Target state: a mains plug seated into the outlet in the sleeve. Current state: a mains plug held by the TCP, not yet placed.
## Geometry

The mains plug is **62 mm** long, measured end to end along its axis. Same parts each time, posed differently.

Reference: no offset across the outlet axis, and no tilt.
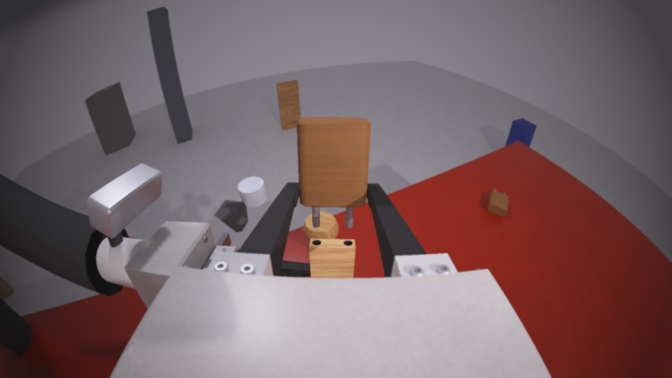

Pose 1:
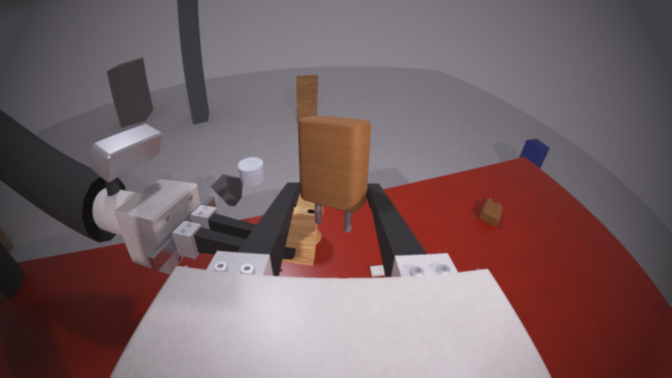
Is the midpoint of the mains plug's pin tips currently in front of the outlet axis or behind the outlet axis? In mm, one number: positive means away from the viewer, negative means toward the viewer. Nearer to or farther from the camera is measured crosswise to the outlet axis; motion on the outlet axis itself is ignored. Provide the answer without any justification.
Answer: -19.5

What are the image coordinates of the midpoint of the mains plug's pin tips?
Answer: (332, 226)

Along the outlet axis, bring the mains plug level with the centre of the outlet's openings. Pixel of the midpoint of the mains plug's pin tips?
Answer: (332, 228)

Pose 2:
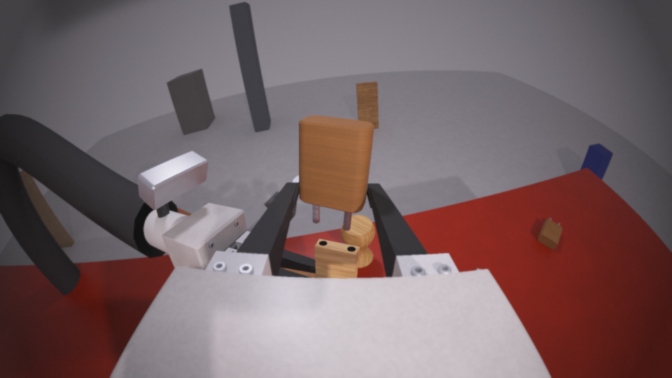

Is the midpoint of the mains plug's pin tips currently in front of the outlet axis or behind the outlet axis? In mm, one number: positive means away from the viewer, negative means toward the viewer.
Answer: -3.8

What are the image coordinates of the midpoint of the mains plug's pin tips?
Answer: (331, 225)

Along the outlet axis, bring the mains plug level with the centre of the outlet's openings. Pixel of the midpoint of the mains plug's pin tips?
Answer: (330, 249)

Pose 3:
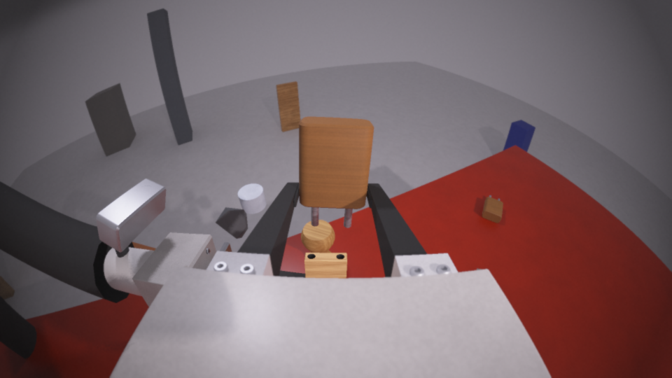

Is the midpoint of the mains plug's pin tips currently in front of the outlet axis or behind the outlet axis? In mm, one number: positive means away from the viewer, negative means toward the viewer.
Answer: -3.7

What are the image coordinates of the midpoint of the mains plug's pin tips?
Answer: (331, 225)

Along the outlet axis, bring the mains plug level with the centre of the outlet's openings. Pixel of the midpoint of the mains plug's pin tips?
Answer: (330, 260)

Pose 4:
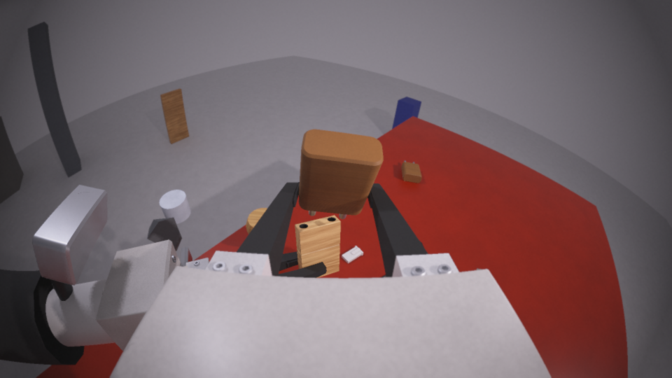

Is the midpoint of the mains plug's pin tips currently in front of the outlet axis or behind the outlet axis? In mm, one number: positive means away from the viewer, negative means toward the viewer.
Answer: 2.5

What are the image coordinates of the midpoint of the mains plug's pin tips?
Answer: (327, 215)

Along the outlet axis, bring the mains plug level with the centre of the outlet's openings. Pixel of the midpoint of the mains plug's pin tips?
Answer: (327, 220)

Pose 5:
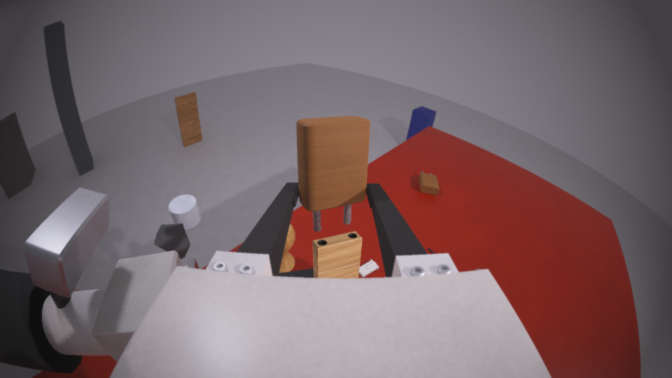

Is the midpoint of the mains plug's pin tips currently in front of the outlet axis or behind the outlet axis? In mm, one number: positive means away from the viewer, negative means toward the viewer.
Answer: 6.2

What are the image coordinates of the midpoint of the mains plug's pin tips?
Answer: (332, 226)

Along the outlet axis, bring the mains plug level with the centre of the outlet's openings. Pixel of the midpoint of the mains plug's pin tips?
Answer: (332, 233)

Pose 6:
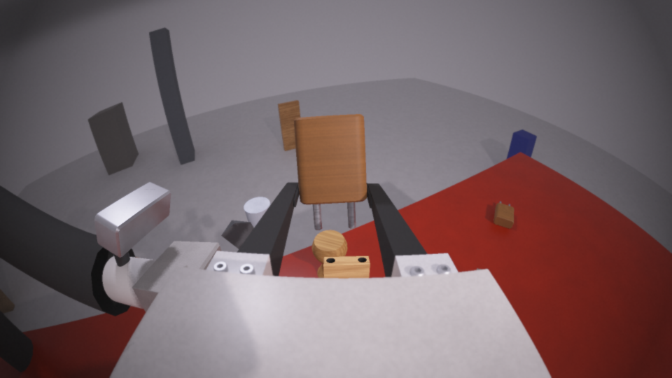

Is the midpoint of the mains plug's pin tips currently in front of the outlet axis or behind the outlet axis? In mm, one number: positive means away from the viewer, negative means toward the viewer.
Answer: 0.5

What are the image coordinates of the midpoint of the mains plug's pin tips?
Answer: (335, 228)

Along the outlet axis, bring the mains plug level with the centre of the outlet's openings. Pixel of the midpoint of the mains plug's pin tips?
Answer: (335, 259)
